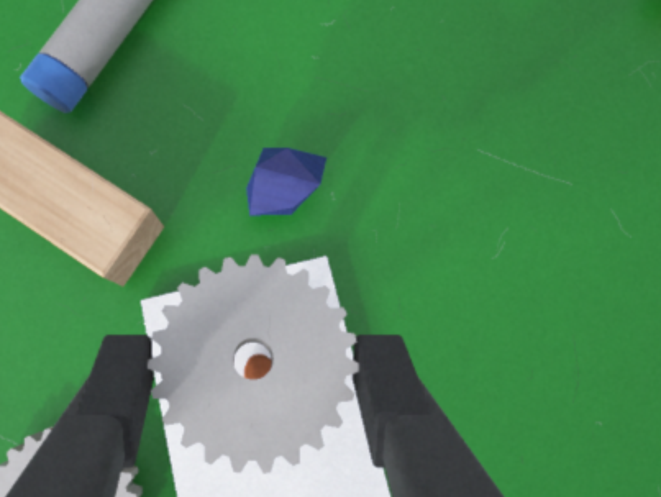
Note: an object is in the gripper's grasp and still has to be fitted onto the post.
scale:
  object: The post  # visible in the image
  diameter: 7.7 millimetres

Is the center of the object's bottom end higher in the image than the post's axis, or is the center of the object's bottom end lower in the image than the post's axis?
higher
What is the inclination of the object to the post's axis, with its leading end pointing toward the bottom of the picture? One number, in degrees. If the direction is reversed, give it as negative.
5
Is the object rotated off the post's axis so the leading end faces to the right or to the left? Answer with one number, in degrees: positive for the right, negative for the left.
0
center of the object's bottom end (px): x=253, y=362
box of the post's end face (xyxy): [245, 357, 275, 388]
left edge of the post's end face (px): x=245, y=373
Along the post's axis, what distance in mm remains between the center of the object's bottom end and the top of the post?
Can't tell exactly from nearly end-on: probably 0 to 12 mm. A look from the side would settle it.
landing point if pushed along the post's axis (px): x=253, y=361
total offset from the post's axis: 3.0 mm
